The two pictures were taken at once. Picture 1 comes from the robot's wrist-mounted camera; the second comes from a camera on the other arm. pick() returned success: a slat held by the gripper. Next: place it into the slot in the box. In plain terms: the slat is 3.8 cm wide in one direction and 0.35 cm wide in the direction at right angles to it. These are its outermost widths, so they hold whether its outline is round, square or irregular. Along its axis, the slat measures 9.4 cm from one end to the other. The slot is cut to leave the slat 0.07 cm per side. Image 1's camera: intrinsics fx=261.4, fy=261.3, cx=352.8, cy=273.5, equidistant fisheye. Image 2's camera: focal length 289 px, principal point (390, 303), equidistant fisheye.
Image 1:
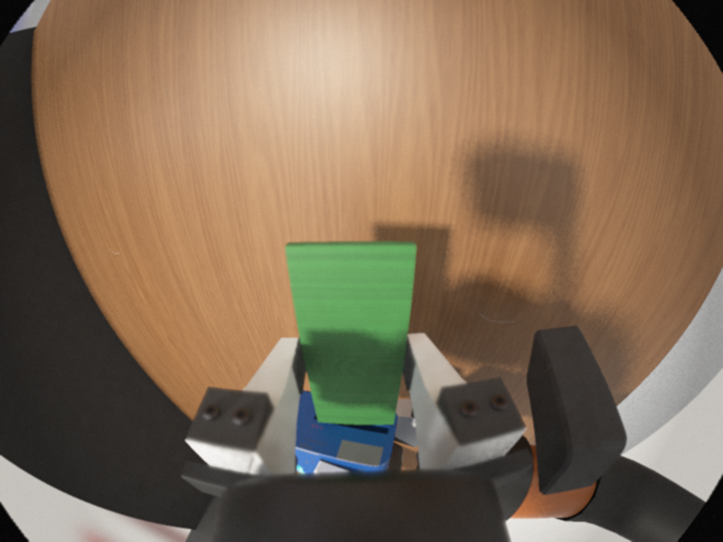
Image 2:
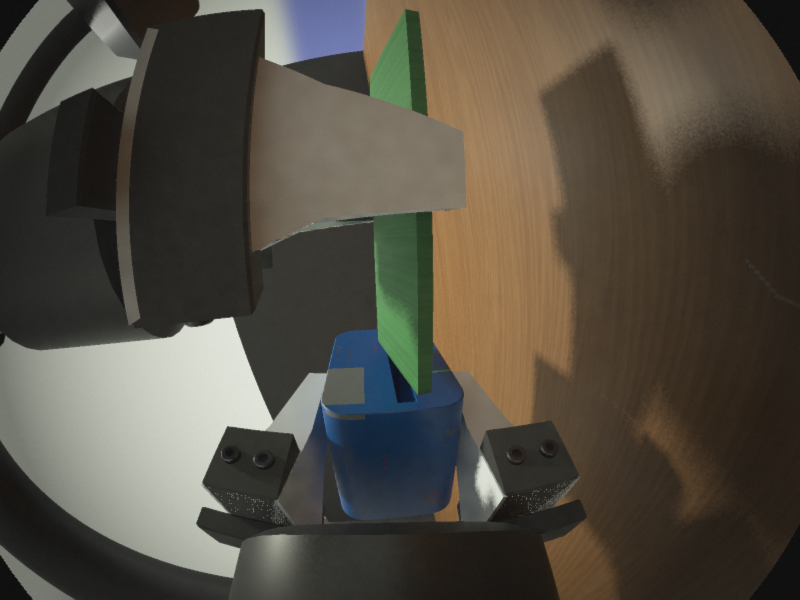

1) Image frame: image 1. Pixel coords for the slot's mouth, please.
(350, 423)

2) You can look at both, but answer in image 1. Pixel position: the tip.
(355, 421)

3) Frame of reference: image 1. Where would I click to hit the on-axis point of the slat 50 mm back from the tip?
(353, 354)

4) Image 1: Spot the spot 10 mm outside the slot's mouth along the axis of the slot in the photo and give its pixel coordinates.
(350, 414)

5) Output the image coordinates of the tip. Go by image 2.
(399, 362)

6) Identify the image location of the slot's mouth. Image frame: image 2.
(398, 367)

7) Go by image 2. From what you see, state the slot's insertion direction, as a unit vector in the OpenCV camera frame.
[0.03, 0.97, 0.23]

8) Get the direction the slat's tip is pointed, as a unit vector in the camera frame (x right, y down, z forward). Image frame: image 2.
[0.03, 0.97, 0.23]

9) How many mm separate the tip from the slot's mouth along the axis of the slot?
2.8 mm

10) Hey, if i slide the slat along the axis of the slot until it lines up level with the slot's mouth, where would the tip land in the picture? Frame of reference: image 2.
(400, 371)

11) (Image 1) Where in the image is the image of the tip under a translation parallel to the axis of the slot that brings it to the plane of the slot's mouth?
(356, 424)

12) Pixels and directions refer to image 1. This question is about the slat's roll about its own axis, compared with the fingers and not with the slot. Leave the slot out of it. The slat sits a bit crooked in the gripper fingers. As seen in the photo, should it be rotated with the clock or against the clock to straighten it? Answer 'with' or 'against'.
against

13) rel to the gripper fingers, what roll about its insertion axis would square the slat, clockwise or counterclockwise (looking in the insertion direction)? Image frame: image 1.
counterclockwise

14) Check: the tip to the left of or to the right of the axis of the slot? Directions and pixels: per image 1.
Right

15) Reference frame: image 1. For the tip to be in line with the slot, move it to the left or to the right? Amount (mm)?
Left, 2.6 mm

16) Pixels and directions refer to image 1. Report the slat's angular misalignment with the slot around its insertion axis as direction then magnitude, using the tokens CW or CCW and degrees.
CCW 11

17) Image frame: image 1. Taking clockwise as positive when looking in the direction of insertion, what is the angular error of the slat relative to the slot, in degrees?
-11°

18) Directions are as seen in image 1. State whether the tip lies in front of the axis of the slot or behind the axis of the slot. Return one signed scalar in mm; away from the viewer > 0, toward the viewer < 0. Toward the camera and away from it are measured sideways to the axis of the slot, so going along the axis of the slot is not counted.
-0.5

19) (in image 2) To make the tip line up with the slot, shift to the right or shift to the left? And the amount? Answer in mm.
Left, 0.5 mm
